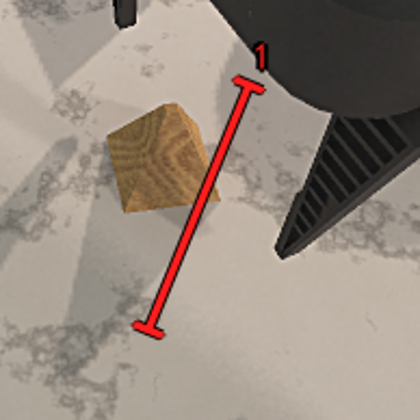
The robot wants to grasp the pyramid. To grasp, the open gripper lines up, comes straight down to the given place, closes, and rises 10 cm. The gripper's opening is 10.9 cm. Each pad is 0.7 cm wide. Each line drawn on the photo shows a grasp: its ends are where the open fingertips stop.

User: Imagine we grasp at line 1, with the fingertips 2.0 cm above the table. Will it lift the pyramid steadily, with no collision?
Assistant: No
